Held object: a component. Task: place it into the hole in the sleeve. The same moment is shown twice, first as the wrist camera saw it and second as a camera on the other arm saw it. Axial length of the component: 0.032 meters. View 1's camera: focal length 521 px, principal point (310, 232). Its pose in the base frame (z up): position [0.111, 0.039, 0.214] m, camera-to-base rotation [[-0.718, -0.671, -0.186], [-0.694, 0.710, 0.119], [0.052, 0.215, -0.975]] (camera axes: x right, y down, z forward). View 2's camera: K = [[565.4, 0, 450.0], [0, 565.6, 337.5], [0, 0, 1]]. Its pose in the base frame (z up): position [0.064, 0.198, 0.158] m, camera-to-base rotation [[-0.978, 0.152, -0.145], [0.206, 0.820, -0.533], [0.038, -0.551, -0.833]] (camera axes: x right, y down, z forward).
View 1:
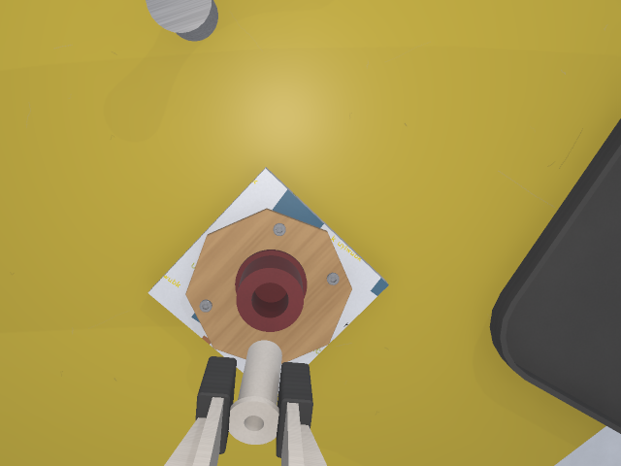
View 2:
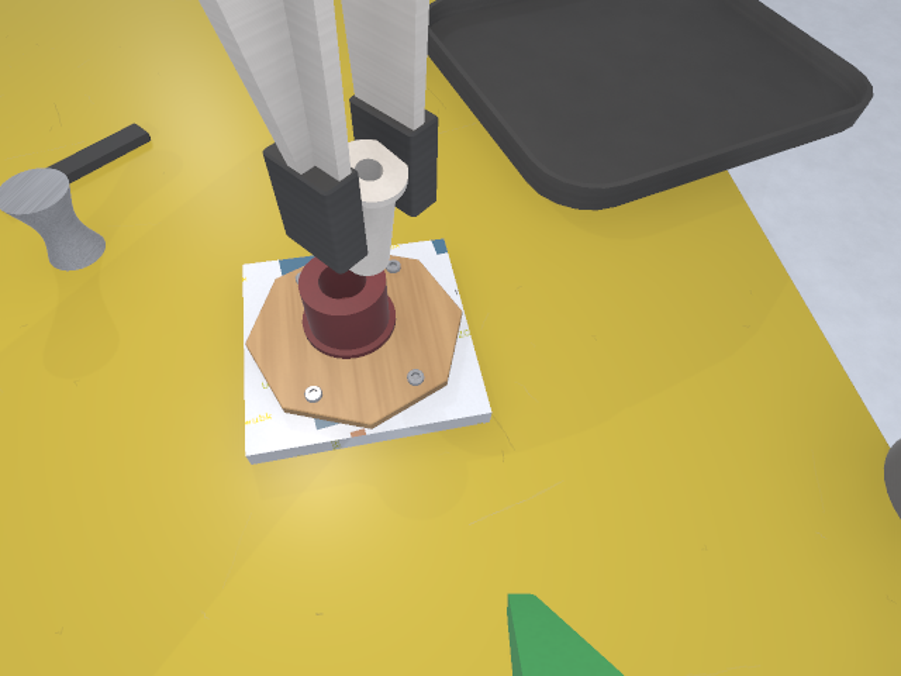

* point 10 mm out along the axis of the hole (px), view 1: (269, 310)
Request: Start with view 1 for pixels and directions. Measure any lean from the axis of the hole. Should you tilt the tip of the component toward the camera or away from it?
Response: away
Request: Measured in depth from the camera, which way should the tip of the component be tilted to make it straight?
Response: Away from the camera
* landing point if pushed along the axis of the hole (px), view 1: (266, 331)
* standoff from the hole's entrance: 20.0 mm
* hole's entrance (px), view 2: (342, 280)
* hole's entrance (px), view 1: (270, 300)
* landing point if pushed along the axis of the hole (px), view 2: (372, 303)
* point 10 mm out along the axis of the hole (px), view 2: (337, 257)
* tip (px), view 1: (264, 354)
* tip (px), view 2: (366, 255)
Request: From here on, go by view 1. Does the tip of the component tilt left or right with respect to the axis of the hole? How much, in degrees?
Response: 3° right
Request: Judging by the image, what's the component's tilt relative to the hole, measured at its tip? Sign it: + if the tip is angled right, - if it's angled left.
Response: 3°
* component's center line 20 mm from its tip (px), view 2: (367, 206)
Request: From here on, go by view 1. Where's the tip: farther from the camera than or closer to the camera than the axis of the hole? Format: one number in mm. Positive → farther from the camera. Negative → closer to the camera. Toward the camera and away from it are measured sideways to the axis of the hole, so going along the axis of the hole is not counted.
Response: 12.3
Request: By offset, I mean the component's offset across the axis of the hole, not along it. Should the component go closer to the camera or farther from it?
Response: Closer
